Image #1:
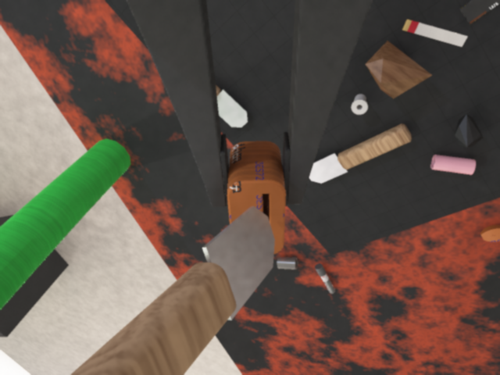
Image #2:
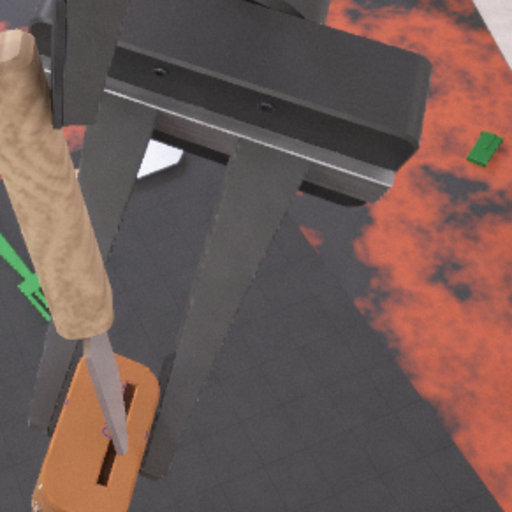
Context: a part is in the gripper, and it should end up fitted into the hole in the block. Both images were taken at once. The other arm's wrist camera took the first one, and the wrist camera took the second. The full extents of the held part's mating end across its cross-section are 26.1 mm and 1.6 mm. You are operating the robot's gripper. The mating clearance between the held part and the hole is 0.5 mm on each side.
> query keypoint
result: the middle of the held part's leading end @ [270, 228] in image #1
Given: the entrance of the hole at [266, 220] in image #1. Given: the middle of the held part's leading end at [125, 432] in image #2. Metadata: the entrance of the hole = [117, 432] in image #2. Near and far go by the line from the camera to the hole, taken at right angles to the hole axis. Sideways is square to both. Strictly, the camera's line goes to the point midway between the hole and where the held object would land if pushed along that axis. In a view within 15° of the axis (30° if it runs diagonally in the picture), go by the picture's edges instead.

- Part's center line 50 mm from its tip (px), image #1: [200, 302]
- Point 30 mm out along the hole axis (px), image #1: [269, 279]
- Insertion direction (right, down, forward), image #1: [0.00, -0.62, 0.79]
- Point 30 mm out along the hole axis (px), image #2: [137, 394]
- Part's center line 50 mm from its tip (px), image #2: [76, 285]
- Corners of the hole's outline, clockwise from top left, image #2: [127, 381], [136, 385], [106, 486], [96, 482]
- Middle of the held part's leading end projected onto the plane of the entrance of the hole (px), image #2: [122, 437]
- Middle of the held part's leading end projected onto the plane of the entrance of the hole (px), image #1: [270, 221]

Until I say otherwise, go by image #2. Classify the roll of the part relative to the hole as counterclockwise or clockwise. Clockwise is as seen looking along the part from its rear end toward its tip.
Counterclockwise

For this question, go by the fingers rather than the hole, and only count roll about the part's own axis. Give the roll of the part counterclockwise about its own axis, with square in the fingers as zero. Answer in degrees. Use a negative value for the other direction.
-5

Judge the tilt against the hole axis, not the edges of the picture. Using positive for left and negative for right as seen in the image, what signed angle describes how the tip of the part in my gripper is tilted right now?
-30°

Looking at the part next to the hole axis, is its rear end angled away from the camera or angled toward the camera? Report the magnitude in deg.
Away, 10°

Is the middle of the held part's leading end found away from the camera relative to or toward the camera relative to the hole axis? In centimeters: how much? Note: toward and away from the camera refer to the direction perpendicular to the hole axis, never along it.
0.0 cm

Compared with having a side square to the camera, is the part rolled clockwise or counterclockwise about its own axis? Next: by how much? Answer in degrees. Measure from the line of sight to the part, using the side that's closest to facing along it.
Clockwise, 12°

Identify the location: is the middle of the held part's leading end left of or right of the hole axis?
Right

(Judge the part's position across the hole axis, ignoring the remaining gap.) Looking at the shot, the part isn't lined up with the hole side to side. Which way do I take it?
Left

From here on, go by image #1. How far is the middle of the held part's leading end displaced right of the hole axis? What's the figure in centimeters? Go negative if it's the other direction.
+0.2

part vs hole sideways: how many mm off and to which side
2 mm, right
